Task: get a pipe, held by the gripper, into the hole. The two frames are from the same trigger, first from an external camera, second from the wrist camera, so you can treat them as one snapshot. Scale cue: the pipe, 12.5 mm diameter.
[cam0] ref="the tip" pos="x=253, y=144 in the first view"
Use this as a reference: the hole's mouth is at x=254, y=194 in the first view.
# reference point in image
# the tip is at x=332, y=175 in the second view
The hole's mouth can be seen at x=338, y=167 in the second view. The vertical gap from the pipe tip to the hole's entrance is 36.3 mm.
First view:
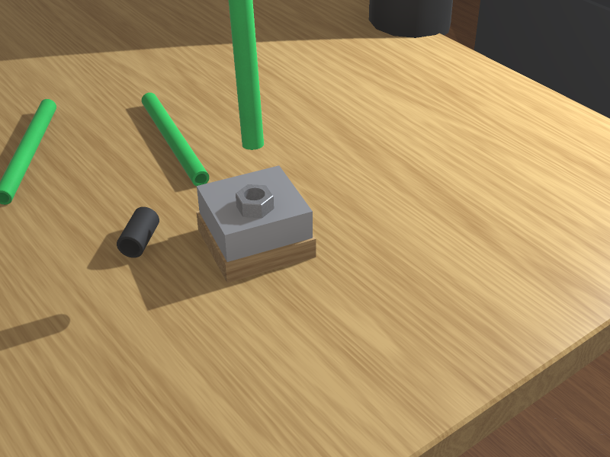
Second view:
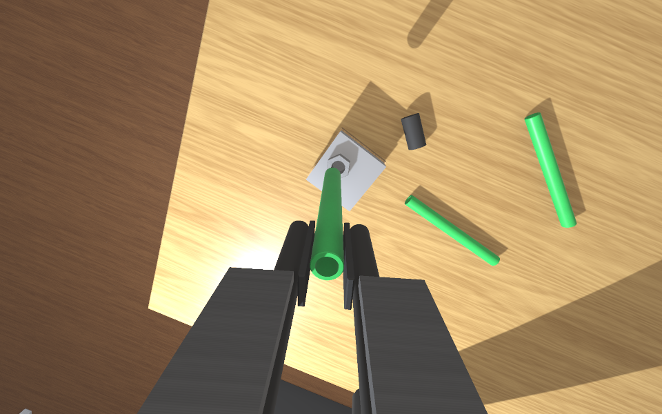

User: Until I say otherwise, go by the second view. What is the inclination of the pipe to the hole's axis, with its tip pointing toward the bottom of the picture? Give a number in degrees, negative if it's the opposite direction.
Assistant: -4
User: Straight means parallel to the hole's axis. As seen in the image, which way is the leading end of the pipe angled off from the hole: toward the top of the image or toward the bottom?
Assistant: top
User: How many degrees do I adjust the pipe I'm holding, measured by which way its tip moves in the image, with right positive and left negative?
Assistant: 5°
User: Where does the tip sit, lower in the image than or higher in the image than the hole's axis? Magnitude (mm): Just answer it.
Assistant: higher, 0.8 mm
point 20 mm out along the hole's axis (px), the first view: x=252, y=166
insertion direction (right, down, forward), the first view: [0.01, 0.78, 0.62]
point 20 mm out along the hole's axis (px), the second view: x=336, y=172
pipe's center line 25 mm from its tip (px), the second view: x=332, y=185
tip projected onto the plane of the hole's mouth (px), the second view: x=336, y=166
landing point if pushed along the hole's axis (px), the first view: x=255, y=195
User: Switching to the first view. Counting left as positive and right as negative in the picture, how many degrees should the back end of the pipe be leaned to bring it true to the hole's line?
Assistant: -2°
